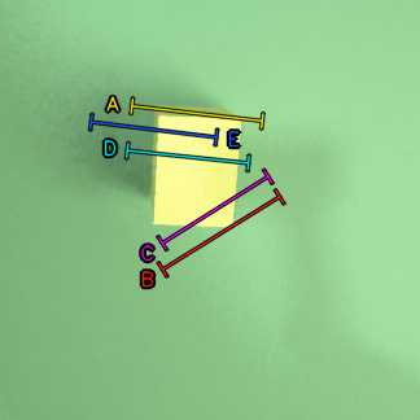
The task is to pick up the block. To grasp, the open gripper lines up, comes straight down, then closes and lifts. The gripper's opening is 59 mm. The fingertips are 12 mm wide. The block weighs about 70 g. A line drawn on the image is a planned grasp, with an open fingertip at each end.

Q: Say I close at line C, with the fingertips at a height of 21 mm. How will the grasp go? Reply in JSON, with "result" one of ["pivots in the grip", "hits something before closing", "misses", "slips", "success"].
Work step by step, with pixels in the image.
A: Open fingertips: (162, 243) and (268, 176)
Way in: clear.
The fingers overlap it by 27 mm from their tips.
They meet a corner or a slope.
That's too steep for friction to hold.
Answer: {"result": "slips"}
